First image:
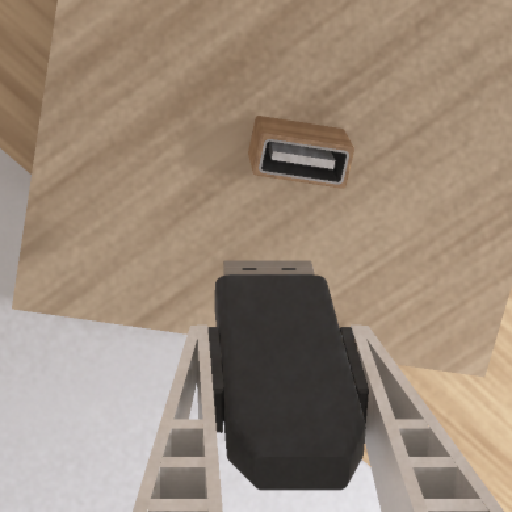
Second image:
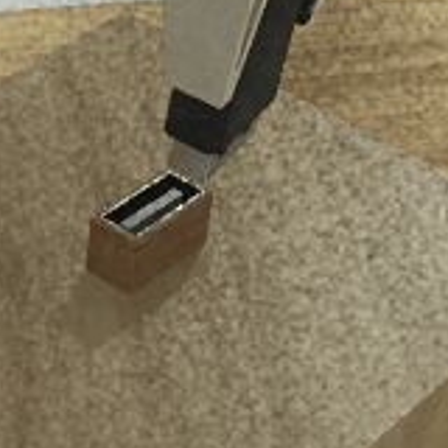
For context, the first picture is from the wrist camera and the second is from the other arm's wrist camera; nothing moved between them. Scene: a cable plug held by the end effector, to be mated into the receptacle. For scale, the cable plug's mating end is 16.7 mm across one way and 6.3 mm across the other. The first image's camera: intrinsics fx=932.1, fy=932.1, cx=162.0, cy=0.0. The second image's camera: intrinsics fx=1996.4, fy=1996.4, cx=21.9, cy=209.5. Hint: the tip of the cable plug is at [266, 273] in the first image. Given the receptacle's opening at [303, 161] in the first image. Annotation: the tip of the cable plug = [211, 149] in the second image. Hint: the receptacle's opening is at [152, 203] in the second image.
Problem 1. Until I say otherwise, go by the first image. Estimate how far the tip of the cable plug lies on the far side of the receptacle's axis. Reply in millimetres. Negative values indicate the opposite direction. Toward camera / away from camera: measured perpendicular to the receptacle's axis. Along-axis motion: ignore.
9.5
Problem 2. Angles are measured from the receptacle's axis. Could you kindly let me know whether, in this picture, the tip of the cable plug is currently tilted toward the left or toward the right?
The tip is tilted toward the right.
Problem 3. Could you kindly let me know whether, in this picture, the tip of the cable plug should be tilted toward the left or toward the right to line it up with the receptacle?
The tip should be tilted toward the left.
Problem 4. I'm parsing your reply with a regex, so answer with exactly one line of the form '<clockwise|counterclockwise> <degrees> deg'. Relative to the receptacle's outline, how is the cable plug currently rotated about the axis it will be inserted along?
counterclockwise 9.8 deg
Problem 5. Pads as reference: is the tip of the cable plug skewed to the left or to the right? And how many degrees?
0.0°
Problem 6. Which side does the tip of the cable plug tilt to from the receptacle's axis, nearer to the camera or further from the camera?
nearer
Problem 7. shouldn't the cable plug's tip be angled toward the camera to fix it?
no
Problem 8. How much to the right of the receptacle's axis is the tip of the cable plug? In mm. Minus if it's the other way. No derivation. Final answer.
-13.5
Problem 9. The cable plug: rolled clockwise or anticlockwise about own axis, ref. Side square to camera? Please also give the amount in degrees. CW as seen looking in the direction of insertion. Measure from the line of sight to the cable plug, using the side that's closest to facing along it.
10.4° clockwise
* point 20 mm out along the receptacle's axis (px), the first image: [320, 205]
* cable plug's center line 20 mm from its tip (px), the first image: [279, 344]
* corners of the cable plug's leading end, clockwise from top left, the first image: [223, 259], [311, 259], [309, 287], [222, 287]
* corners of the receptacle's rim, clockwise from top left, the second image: [102, 216], [170, 173], [202, 191], [135, 236]
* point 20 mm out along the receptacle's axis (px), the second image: [165, 99]
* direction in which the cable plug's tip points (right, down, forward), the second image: [-0.13, 0.76, 0.64]
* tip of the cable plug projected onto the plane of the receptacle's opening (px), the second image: [194, 266]
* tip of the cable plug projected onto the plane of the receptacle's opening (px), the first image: [254, 218]
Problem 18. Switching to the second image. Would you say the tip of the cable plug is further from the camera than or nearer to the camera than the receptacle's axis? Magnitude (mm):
14.6 mm nearer
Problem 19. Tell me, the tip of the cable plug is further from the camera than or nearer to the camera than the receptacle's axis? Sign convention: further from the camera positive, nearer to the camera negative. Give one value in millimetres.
-14.6
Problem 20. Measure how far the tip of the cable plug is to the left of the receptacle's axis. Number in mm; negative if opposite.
-7.8
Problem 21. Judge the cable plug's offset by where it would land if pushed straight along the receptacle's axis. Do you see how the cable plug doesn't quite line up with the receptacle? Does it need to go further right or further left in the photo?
It needs to go further left.
